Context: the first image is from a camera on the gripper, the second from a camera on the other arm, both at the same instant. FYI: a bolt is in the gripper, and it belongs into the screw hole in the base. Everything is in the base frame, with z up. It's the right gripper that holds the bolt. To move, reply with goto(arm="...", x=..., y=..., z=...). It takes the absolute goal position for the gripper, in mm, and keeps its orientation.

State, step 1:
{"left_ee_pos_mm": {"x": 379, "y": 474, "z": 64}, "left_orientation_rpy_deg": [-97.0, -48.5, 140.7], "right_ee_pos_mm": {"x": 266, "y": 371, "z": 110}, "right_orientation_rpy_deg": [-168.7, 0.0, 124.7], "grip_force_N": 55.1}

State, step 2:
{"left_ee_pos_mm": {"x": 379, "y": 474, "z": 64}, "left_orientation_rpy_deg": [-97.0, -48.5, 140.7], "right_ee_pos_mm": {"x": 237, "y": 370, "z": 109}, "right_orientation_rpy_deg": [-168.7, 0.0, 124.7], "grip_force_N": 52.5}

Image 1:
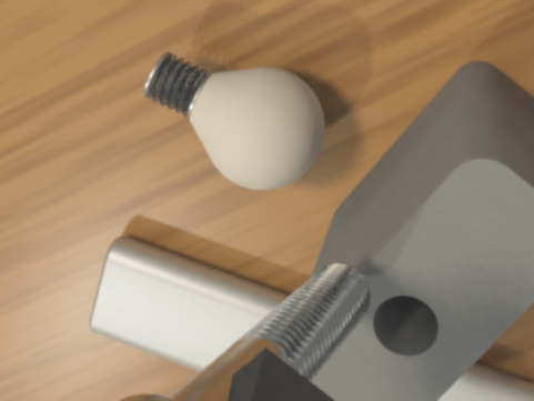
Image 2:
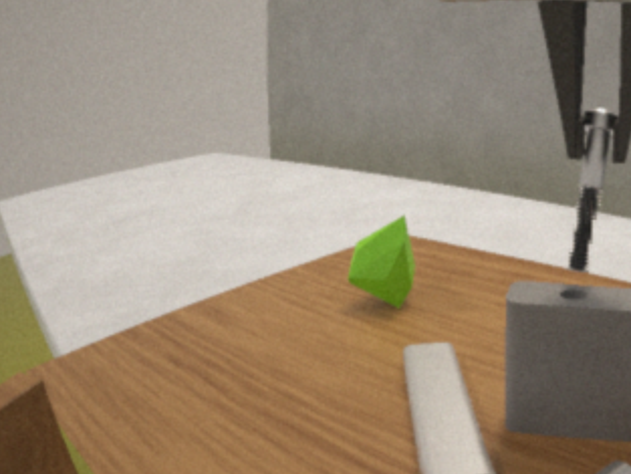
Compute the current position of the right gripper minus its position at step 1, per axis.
{"x": -29, "y": -1, "z": -1}

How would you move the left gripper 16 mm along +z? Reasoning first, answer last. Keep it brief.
Now at {"x": 379, "y": 474, "z": 64}
Move by {"x": 0, "y": 0, "z": 16}
x: 379 + 0 = 379
y: 474 + 0 = 474
z: 64 + 16 = 80
So: goto(arm="left", x=379, y=474, z=80)
